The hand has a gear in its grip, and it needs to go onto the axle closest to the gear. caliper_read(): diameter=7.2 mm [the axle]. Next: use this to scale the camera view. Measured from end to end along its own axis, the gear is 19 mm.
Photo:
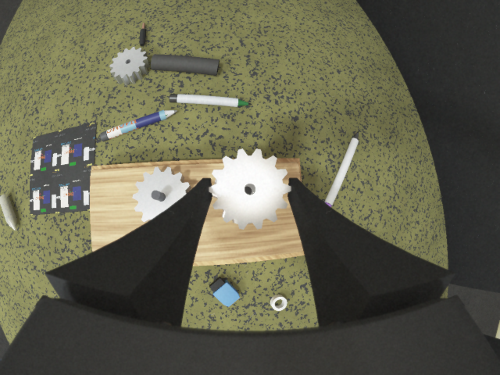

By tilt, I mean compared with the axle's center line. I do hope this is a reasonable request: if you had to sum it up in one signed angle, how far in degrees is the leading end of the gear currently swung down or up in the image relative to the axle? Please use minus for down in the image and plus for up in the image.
+7°
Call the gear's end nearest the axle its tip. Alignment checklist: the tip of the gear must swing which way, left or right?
left
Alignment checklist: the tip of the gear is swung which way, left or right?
right
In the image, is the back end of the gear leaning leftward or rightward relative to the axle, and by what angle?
Leftward, 10°
